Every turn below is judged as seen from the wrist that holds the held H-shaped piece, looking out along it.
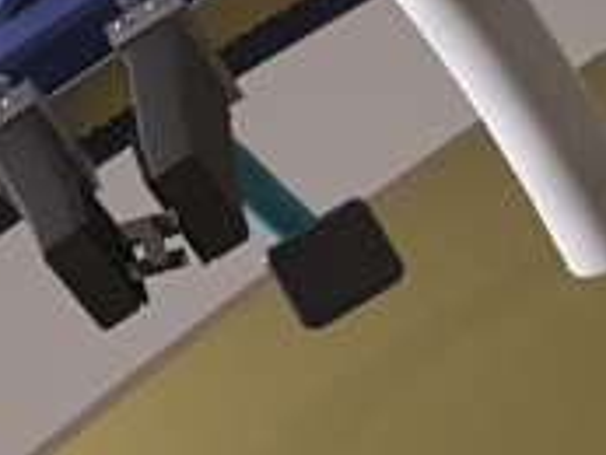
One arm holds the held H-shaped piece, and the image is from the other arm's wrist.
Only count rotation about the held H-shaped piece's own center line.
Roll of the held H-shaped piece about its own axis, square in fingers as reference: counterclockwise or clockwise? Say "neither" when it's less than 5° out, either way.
counterclockwise
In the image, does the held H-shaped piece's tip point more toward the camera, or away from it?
toward
